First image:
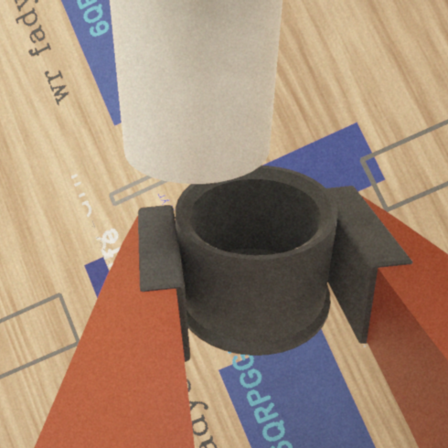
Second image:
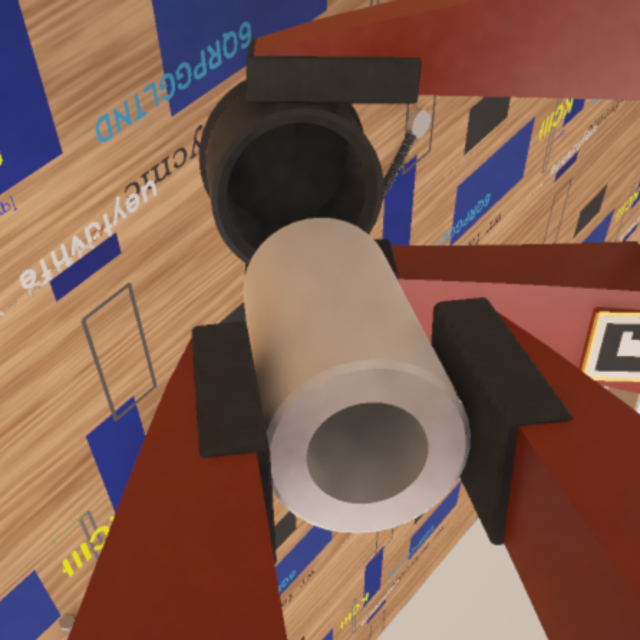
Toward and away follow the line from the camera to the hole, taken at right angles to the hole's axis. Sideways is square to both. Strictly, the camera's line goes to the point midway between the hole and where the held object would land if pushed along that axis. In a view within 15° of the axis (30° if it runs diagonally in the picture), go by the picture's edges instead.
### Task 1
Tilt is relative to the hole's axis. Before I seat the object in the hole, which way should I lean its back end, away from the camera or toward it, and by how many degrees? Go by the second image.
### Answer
Away from the camera, by 3 degrees.
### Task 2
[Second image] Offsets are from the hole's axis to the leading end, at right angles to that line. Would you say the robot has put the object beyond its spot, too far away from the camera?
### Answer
Yes
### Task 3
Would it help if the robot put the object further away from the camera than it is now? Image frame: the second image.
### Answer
No
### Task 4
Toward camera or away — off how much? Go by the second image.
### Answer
12.3 mm away from the camera.
